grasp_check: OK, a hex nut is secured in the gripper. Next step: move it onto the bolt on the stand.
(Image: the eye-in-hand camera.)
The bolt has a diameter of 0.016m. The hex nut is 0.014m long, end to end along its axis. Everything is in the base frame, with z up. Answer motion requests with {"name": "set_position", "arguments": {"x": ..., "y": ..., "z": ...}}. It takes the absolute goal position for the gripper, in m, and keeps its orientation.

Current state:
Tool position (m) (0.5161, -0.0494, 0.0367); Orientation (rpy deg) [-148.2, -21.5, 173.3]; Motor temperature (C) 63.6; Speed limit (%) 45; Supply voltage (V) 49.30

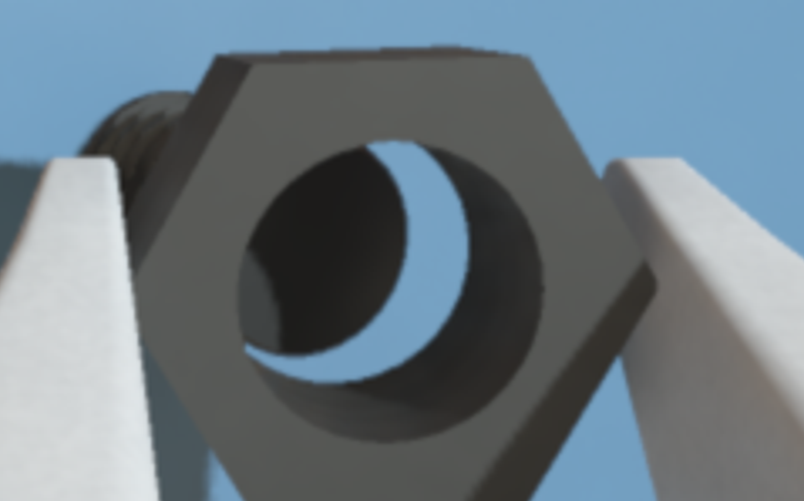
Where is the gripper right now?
(0.5161, -0.0494, 0.0367)
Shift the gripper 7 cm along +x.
{"name": "set_position", "arguments": {"x": 0.5861, "y": -0.0494, "z": 0.0367}}
